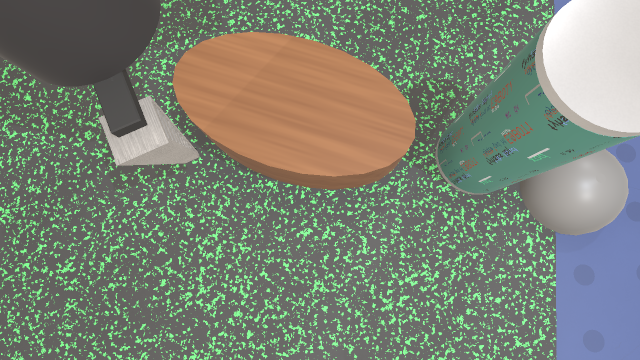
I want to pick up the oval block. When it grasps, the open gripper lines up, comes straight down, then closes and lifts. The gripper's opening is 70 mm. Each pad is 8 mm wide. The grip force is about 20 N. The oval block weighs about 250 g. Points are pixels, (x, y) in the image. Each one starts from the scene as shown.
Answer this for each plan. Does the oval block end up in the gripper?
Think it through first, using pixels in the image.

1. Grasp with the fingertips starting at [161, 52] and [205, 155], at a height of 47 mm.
Way in: clear.
Between the pads: nothing. They close 2 mm short of it.
Answer: No

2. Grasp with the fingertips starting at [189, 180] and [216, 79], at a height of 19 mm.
Way in: a finger hits the oval block at [210, 60].
Answer: No
